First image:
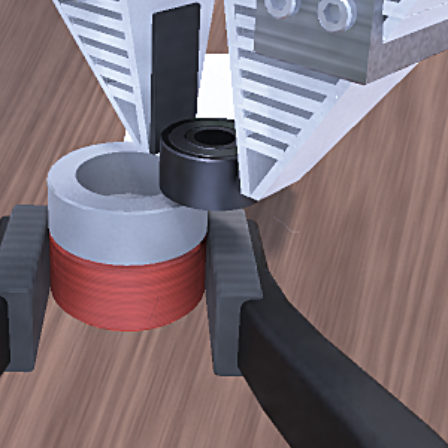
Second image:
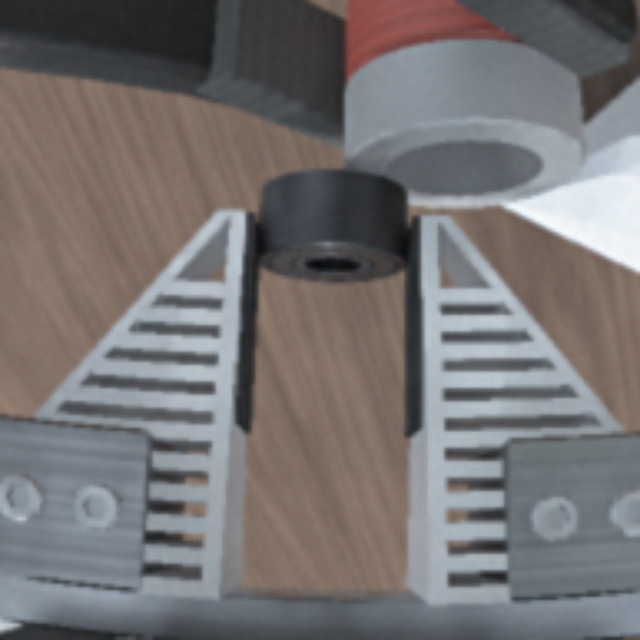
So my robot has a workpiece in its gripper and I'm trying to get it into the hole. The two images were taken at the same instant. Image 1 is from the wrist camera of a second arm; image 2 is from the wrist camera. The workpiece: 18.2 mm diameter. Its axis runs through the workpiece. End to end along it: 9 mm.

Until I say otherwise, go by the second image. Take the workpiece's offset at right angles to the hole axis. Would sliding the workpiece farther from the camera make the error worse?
Yes
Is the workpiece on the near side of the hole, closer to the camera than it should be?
No
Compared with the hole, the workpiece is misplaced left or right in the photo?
Left
